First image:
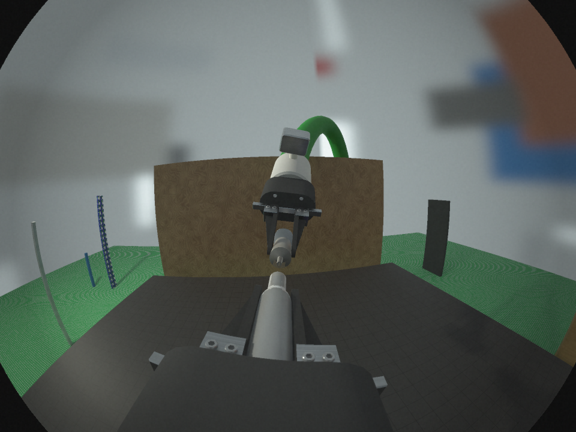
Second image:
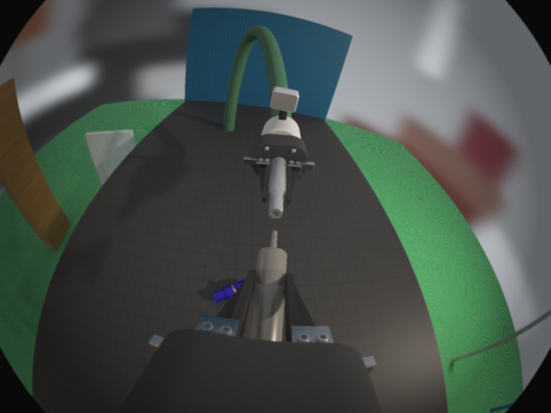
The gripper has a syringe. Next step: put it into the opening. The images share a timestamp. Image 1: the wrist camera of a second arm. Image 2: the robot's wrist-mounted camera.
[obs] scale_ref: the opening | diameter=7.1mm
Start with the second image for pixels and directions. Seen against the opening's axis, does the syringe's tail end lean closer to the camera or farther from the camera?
Farther
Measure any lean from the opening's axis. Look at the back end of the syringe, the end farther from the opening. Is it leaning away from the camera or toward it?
Away
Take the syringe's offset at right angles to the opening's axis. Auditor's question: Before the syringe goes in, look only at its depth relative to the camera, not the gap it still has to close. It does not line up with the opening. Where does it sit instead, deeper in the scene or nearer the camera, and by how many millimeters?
Nearer the camera, 3 mm
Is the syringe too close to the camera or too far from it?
Too close
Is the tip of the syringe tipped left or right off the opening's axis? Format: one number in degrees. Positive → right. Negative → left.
+1.3
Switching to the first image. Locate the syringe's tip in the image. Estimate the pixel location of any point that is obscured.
(279,263)
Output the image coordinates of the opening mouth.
(277,278)
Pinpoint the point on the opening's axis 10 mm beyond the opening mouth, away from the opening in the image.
(278,273)
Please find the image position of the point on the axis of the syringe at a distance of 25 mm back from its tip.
(280,256)
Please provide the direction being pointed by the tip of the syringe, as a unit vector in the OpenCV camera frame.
[-0.01, 0.05, -1.00]
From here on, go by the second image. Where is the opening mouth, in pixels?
(275,213)
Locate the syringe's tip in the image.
(274,231)
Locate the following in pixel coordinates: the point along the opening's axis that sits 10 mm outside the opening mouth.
(274,221)
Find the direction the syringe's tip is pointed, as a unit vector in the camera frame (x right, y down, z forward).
[0.08, -0.74, 0.67]
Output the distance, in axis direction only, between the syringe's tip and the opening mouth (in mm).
24
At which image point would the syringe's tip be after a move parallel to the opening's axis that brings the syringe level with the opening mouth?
(276,211)
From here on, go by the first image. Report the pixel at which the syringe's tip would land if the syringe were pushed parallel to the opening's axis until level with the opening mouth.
(277,275)
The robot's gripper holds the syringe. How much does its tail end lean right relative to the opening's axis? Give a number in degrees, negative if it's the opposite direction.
+1.2
